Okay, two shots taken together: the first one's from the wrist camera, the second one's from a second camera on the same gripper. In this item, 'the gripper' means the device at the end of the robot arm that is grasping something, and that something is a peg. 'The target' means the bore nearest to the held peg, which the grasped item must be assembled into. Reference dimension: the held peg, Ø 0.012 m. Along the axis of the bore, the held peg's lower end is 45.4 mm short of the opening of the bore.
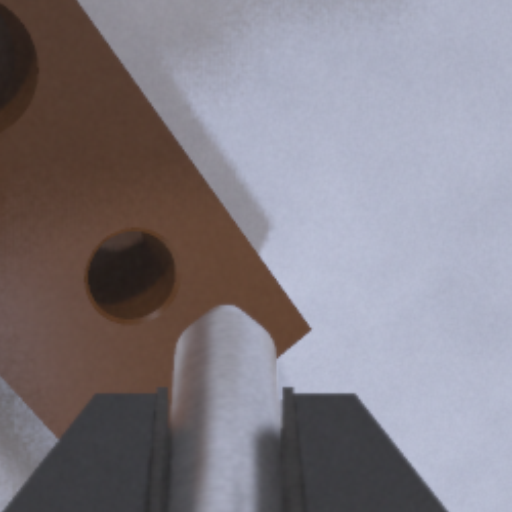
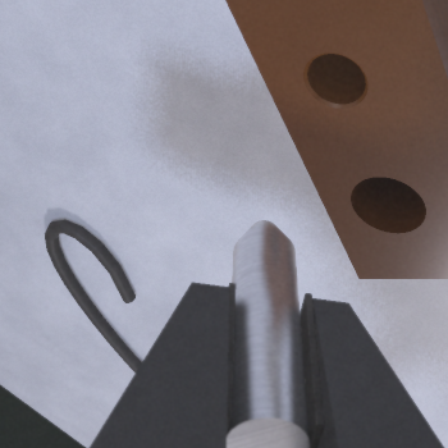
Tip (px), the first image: [225, 324]
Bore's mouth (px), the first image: [133, 277]
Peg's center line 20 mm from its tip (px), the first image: [225, 423]
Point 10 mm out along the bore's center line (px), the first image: [150, 293]
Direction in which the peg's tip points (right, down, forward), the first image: [0.00, -0.60, 0.80]
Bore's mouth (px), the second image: [335, 81]
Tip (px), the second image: [263, 231]
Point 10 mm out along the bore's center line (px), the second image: [322, 106]
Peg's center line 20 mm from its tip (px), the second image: [264, 300]
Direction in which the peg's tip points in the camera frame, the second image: [0.00, -0.50, 0.86]
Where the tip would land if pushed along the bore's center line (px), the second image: [330, 99]
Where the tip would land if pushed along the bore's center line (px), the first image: [131, 241]

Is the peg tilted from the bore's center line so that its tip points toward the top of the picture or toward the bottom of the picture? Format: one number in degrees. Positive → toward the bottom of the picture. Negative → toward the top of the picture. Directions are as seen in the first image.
-15

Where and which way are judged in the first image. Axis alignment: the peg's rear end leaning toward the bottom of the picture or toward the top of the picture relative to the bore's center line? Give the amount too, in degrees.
Down, 15°

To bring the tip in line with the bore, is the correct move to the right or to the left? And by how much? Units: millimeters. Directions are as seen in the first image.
0 mm

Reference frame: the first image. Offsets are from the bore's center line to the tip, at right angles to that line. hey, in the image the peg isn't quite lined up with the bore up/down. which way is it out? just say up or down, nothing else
up

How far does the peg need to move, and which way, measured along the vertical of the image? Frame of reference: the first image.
6 mm toward the bottom
